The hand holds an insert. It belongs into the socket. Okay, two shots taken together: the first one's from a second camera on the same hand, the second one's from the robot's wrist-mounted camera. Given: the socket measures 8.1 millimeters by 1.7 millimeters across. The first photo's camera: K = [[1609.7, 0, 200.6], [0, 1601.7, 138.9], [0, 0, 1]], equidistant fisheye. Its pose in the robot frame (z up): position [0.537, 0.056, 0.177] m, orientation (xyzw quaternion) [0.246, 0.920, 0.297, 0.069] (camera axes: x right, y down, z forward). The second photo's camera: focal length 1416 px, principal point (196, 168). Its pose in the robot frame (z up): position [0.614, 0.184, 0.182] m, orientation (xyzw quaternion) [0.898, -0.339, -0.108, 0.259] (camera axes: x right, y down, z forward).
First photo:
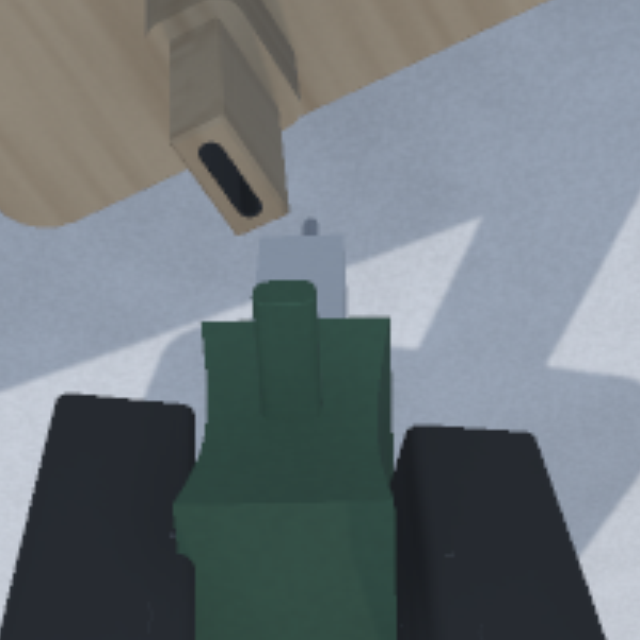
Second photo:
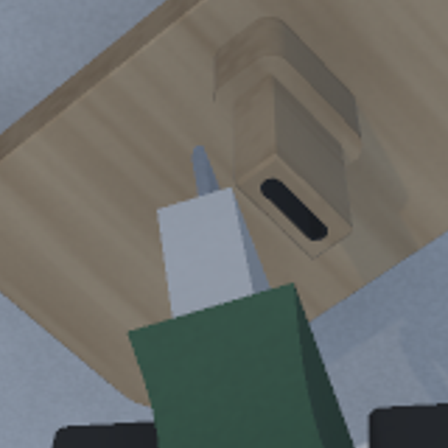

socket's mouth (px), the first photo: (230, 180)
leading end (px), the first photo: (313, 246)
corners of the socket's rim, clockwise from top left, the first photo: (196, 150), (215, 141), (263, 209), (244, 218)
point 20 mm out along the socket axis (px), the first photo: (240, 351)
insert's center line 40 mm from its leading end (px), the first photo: (296, 576)
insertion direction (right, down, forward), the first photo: [-0.02, -0.58, 0.81]
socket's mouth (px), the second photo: (294, 210)
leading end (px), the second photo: (206, 167)
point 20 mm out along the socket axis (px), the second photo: (304, 353)
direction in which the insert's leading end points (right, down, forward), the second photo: [-0.11, -0.64, 0.76]
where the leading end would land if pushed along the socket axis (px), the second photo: (206, 163)
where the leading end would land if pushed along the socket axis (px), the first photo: (312, 241)
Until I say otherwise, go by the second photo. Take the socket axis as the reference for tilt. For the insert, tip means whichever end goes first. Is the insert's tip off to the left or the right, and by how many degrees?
The left, 7°
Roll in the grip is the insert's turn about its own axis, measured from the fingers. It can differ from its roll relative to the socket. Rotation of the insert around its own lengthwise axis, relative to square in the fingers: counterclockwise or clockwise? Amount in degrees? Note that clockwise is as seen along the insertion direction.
counterclockwise, 12°
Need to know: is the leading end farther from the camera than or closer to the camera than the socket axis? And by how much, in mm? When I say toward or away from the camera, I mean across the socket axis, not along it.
closer, 5.2 mm
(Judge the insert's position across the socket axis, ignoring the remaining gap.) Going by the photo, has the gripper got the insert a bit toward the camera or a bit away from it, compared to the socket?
A bit toward the camera, 5.2 mm.
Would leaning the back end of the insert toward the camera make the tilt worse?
No
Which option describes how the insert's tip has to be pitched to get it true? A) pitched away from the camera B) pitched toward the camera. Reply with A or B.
A
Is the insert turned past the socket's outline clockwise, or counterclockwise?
clockwise
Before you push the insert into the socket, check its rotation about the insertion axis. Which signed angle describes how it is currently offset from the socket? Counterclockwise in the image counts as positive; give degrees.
-24°
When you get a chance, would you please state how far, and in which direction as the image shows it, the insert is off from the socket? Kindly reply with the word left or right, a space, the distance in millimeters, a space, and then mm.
left 7.8 mm
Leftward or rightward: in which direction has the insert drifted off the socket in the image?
Leftward
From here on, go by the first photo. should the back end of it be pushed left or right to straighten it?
right
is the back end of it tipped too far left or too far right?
left
